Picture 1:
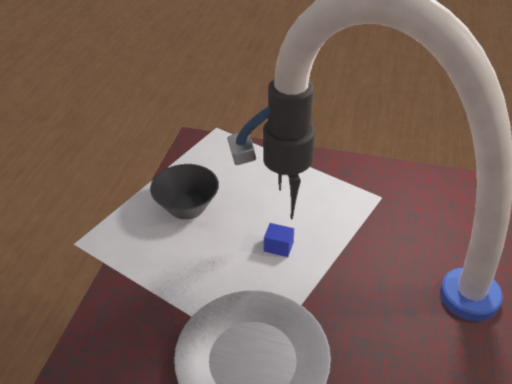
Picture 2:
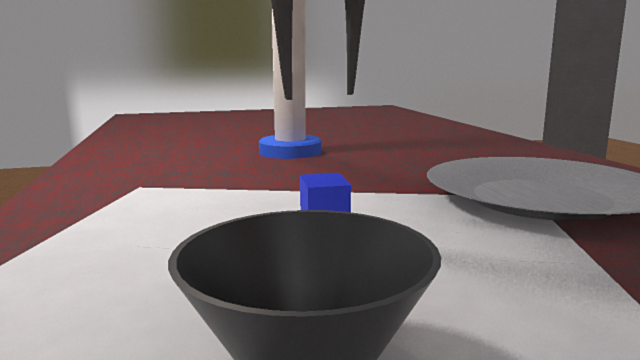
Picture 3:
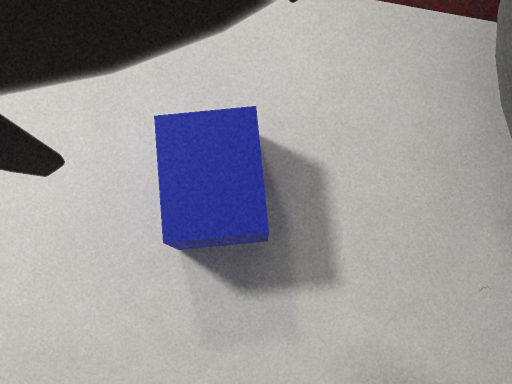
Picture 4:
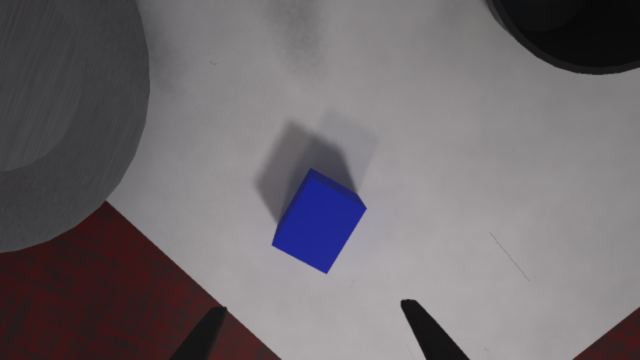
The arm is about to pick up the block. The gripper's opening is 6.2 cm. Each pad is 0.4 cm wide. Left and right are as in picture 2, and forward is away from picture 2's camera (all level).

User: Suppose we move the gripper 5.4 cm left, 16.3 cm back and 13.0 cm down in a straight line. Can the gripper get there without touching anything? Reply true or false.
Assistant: false
